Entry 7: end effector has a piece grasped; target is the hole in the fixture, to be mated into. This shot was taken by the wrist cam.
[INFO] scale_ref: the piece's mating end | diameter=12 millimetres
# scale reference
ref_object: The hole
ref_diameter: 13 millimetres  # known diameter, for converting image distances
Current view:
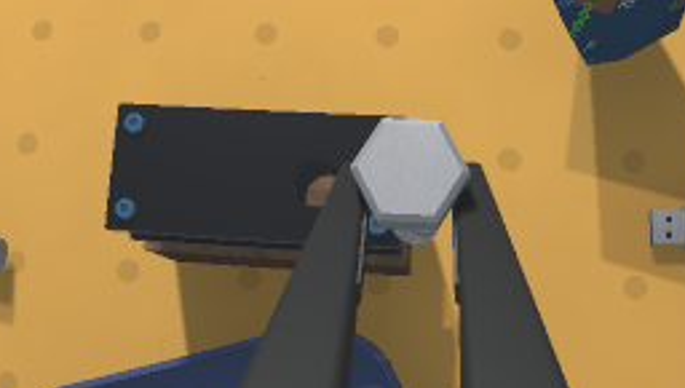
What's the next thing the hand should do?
Move the piece 25.3 mm left and 11.1 mm toward the top of the picture. Then slide it straight in.
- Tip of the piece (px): (415, 222)
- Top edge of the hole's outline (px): (318, 157)
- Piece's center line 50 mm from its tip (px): (411, 187)
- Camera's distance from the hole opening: 25.1 cm
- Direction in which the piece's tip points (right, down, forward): [0.00, 0.28, 0.96]
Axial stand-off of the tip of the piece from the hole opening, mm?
Hard to tell when looking along the axis: roughly 0 to 25 mm. A side view would settle it.
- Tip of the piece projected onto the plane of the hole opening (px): (416, 225)
